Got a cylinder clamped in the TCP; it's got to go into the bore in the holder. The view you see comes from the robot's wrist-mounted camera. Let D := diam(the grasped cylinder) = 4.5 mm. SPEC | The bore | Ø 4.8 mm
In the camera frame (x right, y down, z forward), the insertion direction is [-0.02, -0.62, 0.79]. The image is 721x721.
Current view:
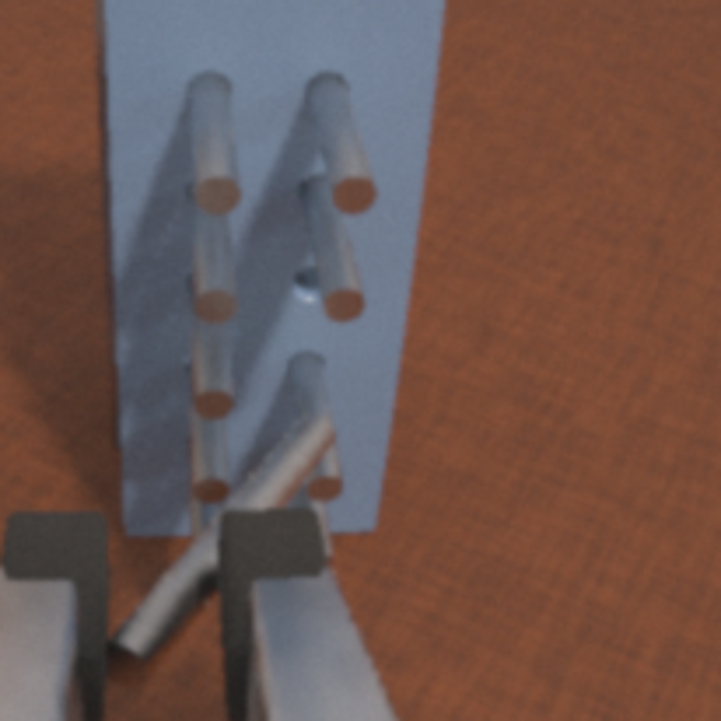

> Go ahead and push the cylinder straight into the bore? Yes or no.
No. Swing the cylinder's back end 24° to the right and 19° away from the viewer, pivoting on its leading end. Shift the cylinder 2.5 mm to the right and 2.9 mm away from the viewer. Then push it straight in.

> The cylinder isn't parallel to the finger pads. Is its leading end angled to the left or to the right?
right
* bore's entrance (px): (312, 283)
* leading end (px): (315, 432)
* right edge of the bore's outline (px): (331, 280)
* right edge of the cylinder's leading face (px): (335, 433)
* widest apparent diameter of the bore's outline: 38 px
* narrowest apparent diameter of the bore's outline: 31 px
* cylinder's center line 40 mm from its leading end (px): (136, 649)
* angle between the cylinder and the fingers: 28°
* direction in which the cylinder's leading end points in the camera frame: [0.44, -0.37, 0.82]
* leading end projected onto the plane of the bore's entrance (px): (289, 268)
